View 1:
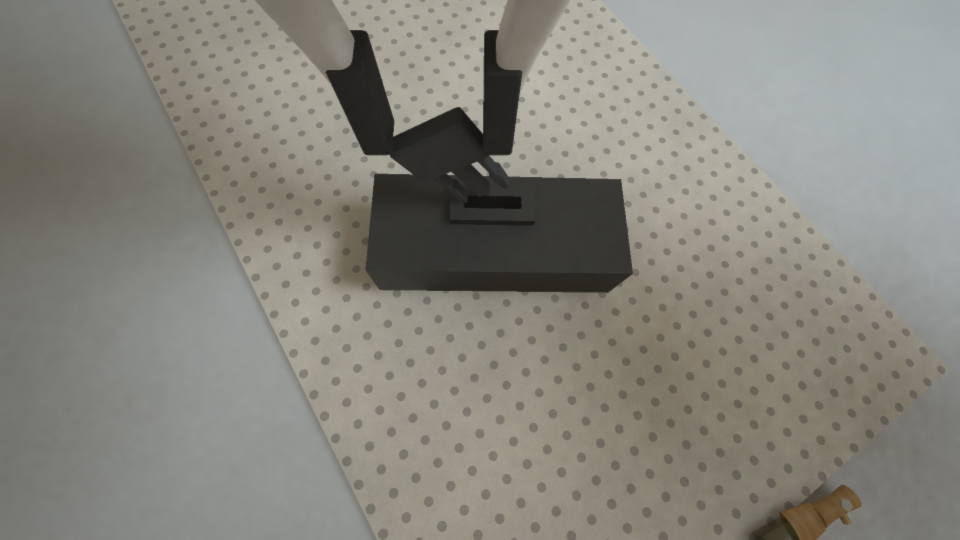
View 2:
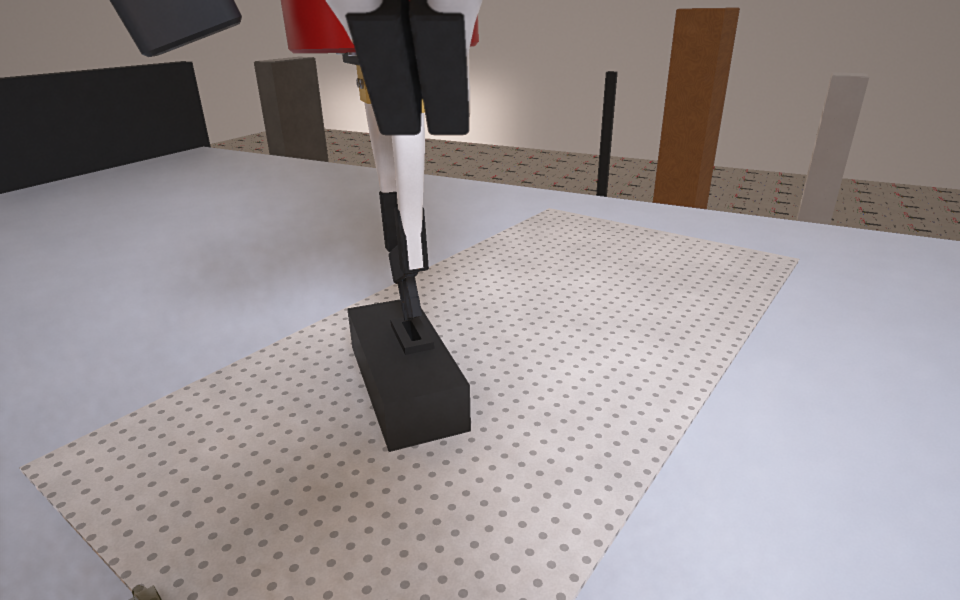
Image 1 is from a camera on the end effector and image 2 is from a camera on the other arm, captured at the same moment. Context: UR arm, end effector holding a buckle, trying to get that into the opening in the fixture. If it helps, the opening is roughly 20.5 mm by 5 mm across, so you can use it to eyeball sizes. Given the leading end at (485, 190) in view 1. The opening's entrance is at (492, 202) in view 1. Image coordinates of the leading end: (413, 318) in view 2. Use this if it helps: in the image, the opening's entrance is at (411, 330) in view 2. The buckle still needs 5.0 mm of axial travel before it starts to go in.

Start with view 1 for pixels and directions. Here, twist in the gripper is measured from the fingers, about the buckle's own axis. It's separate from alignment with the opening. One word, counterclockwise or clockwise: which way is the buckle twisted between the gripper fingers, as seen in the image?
counterclockwise
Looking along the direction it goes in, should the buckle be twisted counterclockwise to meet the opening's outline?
No.
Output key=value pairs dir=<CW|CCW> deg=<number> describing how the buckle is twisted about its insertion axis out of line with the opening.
dir=CCW deg=4
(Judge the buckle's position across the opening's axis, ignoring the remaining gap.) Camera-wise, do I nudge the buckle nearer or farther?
nearer
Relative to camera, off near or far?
Far
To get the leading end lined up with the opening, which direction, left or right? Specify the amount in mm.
Right, 3 mm
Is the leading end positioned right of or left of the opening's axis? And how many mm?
Left, 3 mm
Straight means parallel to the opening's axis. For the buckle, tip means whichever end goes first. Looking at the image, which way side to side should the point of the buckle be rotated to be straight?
Left
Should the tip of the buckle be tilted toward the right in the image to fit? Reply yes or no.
no
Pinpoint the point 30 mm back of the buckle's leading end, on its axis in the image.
(434, 142)
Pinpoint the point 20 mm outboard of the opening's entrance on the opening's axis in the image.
(497, 171)
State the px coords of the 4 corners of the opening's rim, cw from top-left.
(463, 195), (521, 196), (521, 209), (463, 207)
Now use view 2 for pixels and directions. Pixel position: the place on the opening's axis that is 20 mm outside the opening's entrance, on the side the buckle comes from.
(408, 293)
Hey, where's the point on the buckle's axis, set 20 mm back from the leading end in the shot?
(405, 278)
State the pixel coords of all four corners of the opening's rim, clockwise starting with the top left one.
(401, 321), (411, 320), (422, 339), (411, 341)
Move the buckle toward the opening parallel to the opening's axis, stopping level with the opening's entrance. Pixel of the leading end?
(413, 327)
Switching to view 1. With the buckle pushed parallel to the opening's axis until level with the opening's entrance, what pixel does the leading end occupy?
(484, 197)
